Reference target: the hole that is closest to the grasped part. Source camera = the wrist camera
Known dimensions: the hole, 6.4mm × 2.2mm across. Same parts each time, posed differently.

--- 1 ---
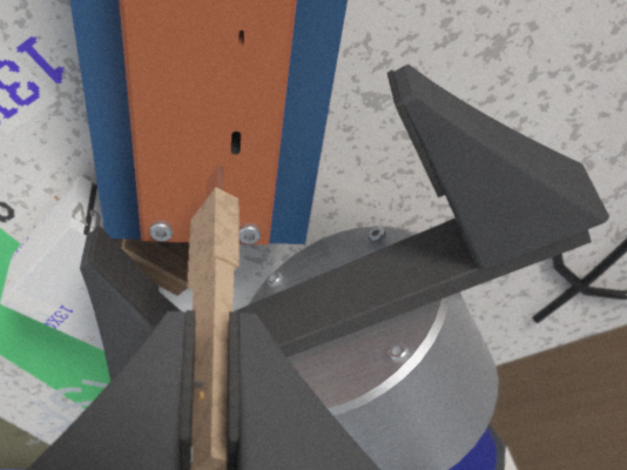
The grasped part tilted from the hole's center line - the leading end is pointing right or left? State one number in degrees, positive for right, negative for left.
0

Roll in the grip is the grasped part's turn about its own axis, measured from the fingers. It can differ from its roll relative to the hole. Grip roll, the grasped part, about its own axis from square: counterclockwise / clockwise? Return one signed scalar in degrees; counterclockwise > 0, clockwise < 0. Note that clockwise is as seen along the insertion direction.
-30

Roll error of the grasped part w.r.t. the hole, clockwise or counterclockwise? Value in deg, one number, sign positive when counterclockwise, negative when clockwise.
-30

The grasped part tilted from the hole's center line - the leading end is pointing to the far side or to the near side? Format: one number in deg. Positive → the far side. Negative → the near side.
1

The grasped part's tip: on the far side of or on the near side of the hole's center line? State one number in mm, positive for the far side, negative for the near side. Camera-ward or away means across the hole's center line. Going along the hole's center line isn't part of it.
1
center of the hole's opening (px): x=235, y=143
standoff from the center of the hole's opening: 9 mm

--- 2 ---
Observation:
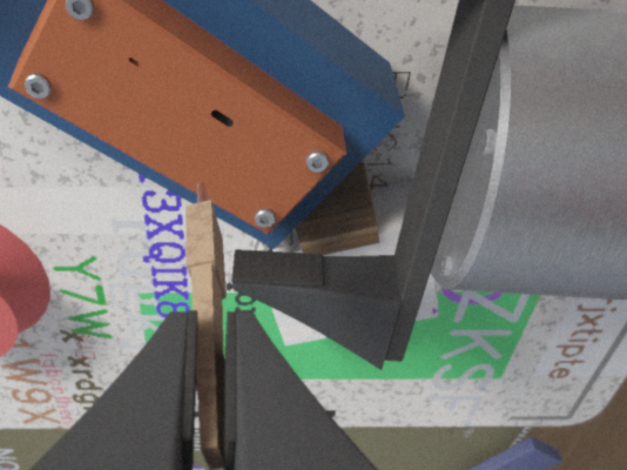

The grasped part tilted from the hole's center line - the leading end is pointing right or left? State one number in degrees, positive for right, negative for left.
-3

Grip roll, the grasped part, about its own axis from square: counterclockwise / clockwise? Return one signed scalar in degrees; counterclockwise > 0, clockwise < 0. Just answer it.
15

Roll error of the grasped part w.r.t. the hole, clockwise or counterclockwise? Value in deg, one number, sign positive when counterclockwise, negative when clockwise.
-42

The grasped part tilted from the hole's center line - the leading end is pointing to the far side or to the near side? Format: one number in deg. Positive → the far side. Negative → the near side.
3

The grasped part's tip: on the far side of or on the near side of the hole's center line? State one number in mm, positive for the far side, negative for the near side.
1
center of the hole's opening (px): x=222, y=118
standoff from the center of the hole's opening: 28 mm

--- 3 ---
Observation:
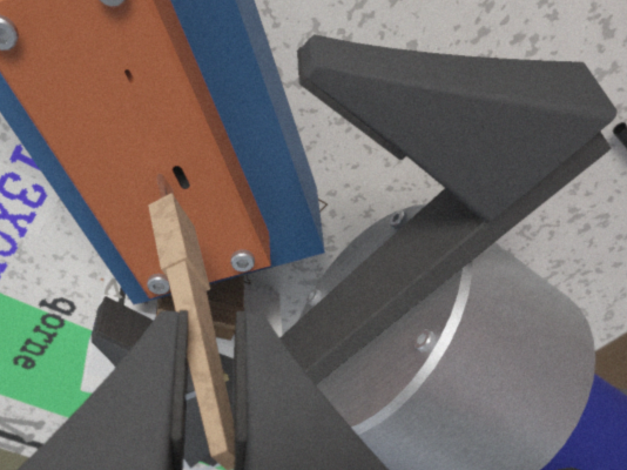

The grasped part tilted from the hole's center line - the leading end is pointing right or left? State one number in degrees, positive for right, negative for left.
-11

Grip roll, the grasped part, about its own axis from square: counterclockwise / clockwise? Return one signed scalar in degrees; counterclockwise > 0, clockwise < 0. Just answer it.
27

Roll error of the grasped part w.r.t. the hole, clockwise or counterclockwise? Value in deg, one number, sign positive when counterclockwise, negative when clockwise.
4

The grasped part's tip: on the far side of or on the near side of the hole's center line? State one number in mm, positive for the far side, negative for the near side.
2
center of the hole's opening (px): x=181, y=177
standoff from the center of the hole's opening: 0 mm

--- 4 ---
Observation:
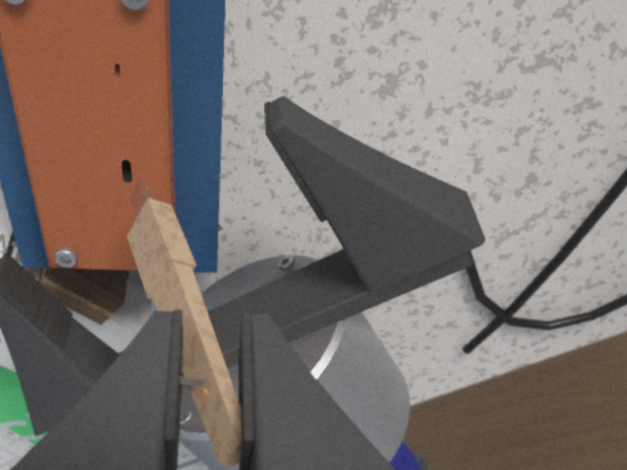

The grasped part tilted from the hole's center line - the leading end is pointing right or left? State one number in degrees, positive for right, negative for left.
-17

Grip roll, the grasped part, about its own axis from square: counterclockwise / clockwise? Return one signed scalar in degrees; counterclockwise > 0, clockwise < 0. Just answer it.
-29

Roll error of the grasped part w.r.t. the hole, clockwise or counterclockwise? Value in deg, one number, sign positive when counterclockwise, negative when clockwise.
-29

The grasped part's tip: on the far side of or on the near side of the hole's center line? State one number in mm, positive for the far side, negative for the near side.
-5
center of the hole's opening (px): x=126, y=171
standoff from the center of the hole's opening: 12 mm

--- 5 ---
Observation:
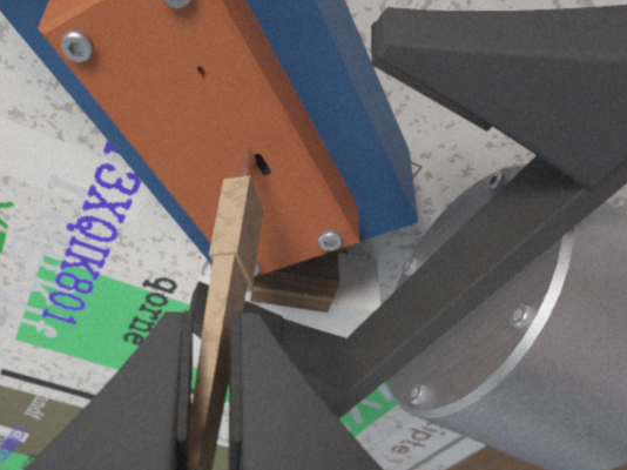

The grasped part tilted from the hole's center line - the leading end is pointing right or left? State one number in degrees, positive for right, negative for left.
4

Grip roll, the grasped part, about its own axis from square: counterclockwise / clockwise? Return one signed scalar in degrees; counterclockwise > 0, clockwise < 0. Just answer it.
20

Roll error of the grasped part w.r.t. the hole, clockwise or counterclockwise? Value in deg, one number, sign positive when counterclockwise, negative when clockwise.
-13

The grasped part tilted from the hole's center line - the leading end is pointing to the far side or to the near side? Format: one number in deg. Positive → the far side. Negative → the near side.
-5

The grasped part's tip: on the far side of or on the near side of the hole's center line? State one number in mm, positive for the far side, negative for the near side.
-4
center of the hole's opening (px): x=261, y=164
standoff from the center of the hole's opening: 2 mm

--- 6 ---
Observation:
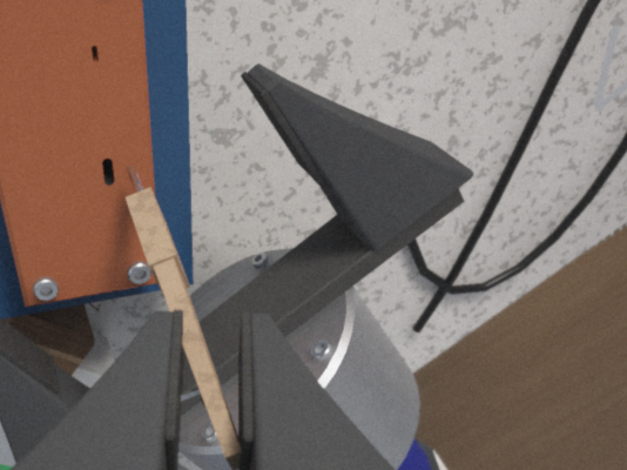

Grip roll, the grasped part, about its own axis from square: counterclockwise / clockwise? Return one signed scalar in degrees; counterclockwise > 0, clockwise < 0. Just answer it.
15

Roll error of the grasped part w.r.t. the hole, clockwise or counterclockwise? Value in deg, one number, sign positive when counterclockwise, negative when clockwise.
17

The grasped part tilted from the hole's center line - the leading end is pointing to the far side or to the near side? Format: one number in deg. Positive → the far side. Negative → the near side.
-11
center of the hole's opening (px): x=108, y=172
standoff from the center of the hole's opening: 3 mm

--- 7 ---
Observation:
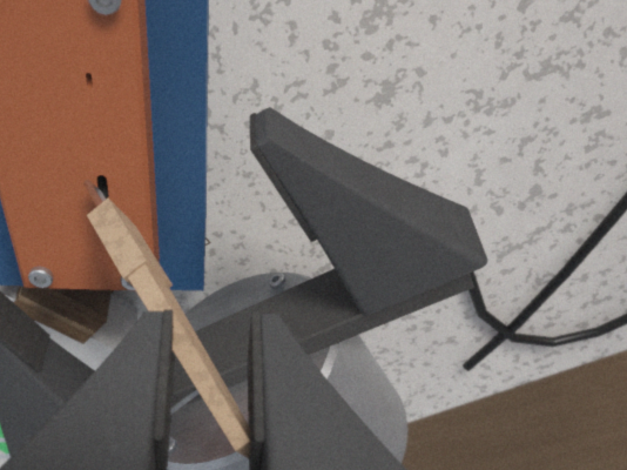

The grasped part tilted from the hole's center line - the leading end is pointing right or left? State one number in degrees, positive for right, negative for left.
-27

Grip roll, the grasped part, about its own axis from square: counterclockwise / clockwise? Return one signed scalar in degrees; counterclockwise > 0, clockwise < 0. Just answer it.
29

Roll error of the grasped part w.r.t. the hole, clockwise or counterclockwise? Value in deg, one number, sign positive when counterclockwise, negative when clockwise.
30

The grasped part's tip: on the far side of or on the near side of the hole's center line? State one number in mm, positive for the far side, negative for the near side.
-2
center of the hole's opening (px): x=102, y=187
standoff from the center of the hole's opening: 3 mm
